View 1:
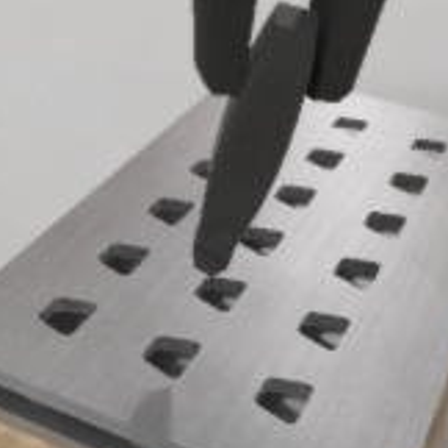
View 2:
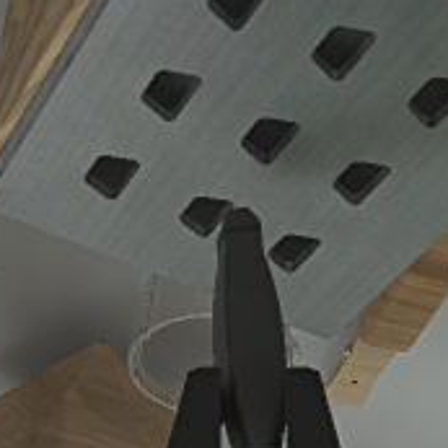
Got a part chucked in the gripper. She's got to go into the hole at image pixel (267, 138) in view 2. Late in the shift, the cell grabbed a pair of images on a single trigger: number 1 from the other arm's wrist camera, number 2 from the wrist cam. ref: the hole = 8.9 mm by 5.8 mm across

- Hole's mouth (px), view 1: (218,291)
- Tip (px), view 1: (205,263)
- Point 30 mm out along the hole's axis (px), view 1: (259,89)
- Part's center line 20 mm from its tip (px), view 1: (252,137)
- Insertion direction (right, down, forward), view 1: [-0.09, 0.82, 0.56]
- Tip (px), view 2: (235,215)
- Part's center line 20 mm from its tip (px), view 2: (248,345)
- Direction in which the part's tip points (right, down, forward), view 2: [-0.09, -0.90, 0.43]
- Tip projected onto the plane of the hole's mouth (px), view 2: (235,171)
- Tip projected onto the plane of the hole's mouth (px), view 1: (195,315)

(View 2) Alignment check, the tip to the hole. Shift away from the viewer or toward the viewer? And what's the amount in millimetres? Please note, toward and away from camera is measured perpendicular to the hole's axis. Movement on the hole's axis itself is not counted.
Toward, 6 mm

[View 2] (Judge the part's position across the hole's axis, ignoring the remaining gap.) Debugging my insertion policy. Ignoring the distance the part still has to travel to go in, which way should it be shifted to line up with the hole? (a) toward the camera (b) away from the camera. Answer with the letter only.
a

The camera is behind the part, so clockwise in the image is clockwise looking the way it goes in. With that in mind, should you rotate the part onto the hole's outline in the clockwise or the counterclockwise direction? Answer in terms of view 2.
Rotate it in the clockwise direction.

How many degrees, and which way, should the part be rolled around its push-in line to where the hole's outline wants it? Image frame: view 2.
18° clockwise.

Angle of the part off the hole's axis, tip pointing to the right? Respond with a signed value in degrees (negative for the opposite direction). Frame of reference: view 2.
-5

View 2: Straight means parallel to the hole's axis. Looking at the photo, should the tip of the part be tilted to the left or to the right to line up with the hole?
To the right.

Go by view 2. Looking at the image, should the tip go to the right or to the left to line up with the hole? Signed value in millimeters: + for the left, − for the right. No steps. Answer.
-4

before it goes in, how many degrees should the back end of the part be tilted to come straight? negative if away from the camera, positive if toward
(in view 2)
+10°

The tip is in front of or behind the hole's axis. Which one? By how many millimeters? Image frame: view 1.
In front, 7 mm

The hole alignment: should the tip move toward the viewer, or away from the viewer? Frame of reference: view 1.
Away

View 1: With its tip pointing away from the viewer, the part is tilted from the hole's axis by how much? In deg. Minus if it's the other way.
8
